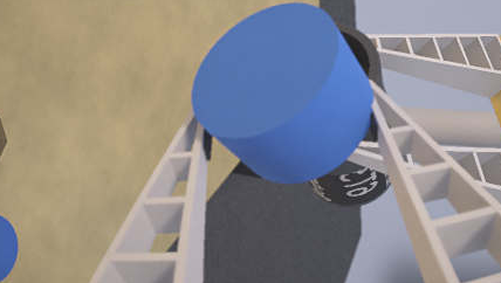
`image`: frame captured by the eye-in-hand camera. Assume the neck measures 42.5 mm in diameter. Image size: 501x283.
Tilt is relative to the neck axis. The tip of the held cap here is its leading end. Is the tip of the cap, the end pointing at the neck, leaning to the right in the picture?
Yes
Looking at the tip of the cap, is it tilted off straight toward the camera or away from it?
Toward
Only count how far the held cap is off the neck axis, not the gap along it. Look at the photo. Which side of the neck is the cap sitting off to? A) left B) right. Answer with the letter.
A
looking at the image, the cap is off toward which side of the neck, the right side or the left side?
the left side
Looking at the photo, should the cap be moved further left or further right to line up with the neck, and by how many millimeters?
Further right, 10.6 mm
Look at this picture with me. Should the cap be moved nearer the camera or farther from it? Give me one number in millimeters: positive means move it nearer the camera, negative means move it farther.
-20.3 mm
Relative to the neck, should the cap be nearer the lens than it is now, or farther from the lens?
Farther
